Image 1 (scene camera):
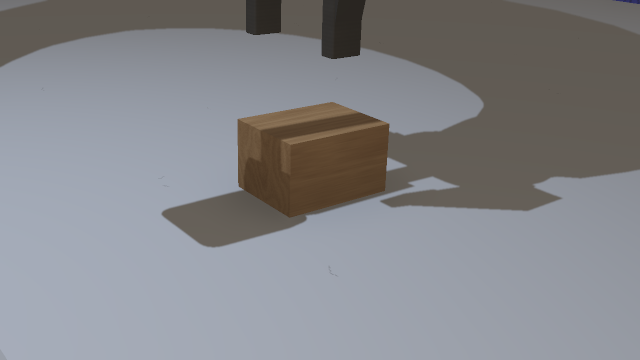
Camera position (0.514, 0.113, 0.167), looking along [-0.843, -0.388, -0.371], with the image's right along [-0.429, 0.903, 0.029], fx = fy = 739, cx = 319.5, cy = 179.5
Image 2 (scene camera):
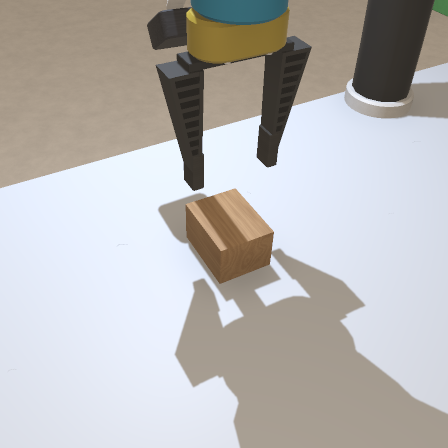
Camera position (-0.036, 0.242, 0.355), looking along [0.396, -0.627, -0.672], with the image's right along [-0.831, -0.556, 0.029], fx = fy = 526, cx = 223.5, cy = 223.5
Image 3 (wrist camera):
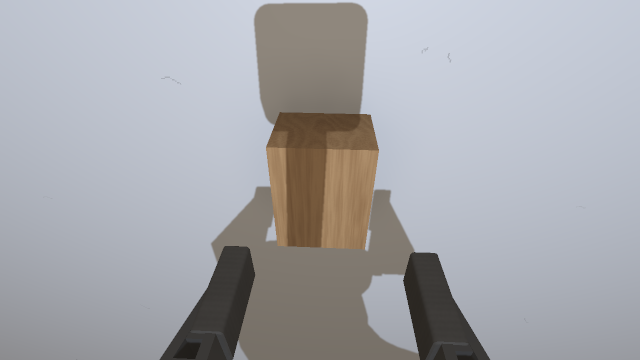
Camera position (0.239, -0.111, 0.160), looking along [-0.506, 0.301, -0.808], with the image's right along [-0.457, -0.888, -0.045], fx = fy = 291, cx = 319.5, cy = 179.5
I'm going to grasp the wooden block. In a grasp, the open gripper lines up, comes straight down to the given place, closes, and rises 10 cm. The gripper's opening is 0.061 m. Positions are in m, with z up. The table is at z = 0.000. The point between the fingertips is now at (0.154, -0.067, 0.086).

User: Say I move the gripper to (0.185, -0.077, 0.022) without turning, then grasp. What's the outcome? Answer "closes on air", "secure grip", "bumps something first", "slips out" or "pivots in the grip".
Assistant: secure grip

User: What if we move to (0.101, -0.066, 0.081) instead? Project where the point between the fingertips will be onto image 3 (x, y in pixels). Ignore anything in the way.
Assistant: (373, 319)

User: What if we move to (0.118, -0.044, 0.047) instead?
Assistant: (321, 256)

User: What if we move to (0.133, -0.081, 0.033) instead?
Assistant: (368, 204)

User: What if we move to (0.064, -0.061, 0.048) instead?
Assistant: (381, 299)
